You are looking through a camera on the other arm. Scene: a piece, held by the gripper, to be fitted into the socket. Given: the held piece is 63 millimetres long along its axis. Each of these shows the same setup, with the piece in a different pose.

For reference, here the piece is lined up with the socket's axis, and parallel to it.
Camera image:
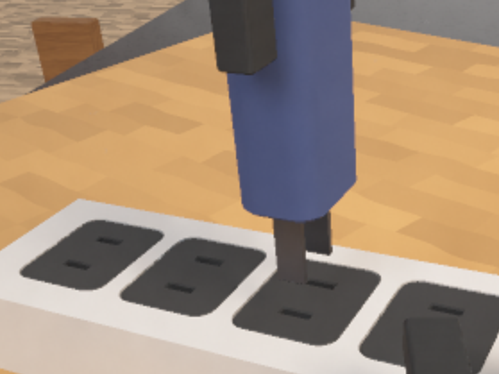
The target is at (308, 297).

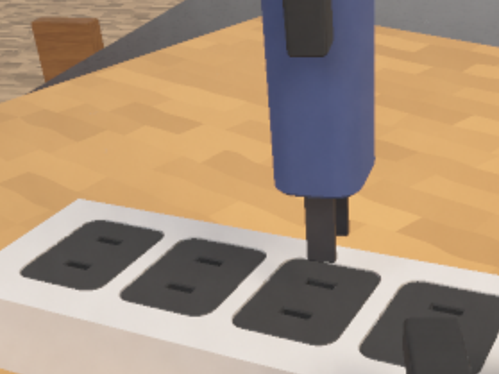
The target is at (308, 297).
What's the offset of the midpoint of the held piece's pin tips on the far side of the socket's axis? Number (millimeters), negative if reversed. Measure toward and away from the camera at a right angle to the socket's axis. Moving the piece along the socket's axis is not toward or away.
7

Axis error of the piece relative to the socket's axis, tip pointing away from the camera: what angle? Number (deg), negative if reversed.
-2

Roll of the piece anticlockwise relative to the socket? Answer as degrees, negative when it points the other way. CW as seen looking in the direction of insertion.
11

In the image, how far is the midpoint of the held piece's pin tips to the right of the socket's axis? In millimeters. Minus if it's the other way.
5
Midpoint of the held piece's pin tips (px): (329, 247)
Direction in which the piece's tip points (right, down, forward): [0.04, 0.85, 0.52]
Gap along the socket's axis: 8 mm

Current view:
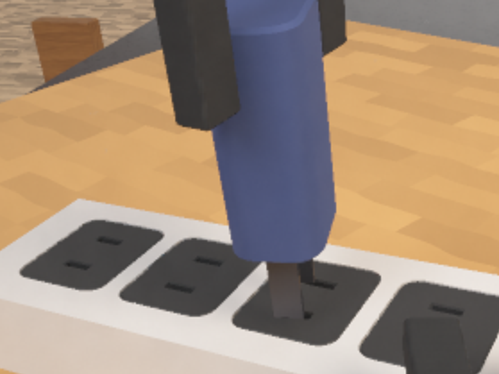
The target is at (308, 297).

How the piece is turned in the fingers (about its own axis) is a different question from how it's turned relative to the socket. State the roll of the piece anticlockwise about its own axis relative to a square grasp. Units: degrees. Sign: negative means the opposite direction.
21

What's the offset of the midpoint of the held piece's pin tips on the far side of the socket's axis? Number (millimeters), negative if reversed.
-5

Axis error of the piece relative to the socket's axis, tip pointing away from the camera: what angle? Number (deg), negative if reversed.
4

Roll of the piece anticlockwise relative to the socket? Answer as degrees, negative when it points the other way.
15

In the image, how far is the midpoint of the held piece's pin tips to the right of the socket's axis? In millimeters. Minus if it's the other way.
-3
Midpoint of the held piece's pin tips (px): (295, 298)
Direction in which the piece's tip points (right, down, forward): [0.09, 0.79, 0.60]
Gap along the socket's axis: 3 mm

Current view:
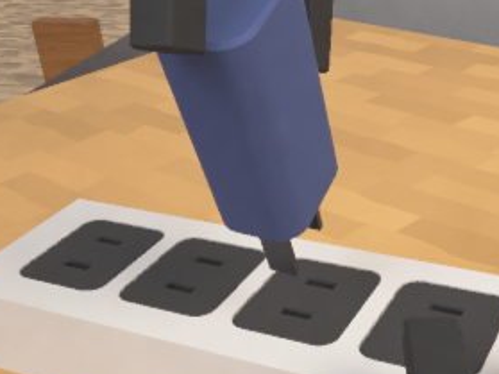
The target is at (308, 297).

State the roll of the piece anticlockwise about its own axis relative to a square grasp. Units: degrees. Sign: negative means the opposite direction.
3

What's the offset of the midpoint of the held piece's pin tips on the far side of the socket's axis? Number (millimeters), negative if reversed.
0

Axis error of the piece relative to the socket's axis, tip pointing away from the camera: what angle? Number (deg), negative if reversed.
21

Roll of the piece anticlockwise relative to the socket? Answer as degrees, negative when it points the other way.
0

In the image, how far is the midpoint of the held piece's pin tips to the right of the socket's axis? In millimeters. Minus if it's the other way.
-2
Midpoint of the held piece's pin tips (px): (297, 248)
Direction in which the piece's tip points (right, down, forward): [0.16, 0.57, 0.80]
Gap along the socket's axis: 13 mm

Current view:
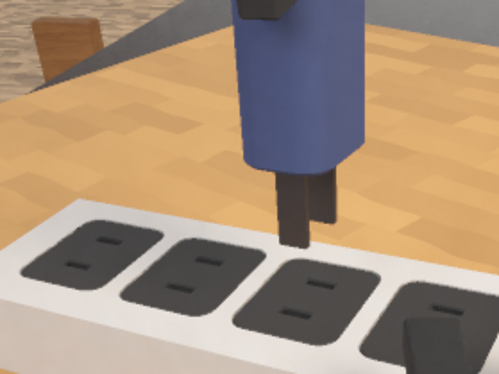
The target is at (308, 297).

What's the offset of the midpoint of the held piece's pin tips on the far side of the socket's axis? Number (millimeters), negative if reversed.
-5

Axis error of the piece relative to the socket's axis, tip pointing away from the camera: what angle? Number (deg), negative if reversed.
-3

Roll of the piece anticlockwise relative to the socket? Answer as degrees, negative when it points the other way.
-1

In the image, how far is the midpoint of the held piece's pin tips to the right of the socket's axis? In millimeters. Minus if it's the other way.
1
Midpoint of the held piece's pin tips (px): (309, 234)
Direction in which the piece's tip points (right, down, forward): [0.03, 0.86, 0.50]
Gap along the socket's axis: 19 mm

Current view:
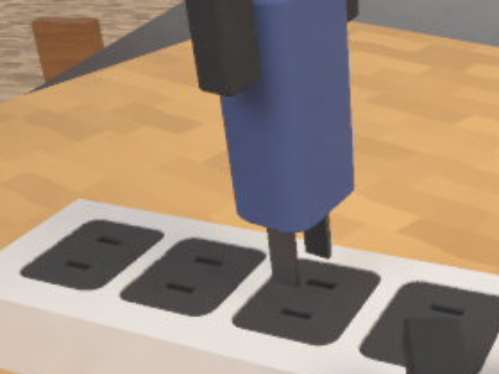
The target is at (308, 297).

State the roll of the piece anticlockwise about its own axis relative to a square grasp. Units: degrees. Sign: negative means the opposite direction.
-1

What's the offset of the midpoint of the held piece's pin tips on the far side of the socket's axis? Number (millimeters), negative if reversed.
2

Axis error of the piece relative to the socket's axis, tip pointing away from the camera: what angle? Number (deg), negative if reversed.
4

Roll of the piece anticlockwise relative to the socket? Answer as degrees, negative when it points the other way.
-8

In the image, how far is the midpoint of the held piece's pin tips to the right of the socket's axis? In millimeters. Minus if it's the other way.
-1
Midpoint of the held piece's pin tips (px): (303, 269)
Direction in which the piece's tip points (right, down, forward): [0.07, 0.79, 0.60]
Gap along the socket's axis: 6 mm

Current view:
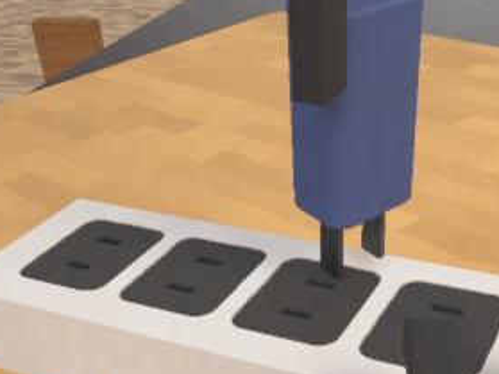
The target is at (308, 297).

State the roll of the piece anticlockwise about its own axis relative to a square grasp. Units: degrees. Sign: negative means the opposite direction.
-25

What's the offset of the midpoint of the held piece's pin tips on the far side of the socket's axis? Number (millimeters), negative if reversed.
12

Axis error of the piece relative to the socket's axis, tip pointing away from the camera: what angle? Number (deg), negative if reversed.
5

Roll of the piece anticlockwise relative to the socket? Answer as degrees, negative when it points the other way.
-25

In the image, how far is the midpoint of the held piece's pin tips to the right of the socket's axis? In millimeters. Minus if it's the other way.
11
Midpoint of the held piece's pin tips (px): (352, 263)
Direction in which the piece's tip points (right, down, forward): [0.02, 0.78, 0.62]
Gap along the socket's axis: 1 mm

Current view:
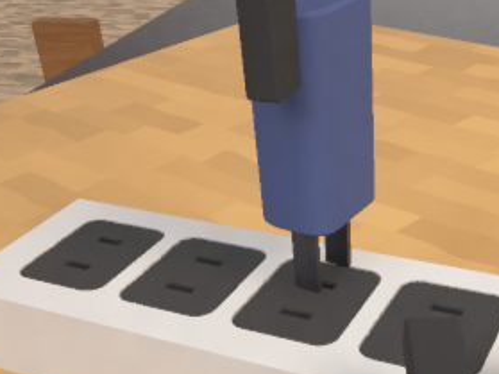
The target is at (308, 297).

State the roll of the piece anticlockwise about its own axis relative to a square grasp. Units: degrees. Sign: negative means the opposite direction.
-8

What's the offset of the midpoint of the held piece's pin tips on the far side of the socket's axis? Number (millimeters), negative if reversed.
8

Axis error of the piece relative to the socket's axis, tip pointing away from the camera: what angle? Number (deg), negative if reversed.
0

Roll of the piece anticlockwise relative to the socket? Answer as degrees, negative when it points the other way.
-8

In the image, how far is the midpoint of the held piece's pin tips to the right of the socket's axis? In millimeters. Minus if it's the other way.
4
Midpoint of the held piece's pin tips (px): (324, 276)
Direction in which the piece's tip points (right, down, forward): [0.06, 0.83, 0.55]
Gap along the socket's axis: 0 mm
